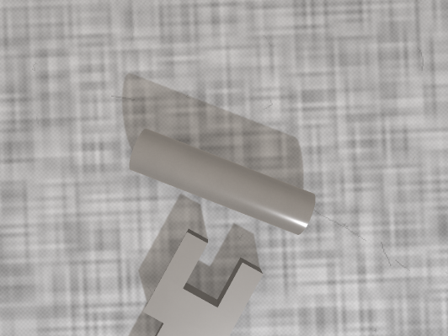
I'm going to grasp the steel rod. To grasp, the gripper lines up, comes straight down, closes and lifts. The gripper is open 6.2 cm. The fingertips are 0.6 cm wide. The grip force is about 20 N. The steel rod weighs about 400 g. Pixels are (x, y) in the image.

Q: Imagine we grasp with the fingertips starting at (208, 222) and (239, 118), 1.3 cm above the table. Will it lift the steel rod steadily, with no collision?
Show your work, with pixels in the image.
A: Way in: clear.
The fingers overlap it by 1.2 cm from their tips.
Width at the pads: 2.5 cm
Once gripped, the pads press on it about 5° from head-on.
Weight: about 400 g
Center of mass: (221, 181), 0.1 cm horizontally from the middle of where it's gripped
The pads can hold that.
Answer: Yes
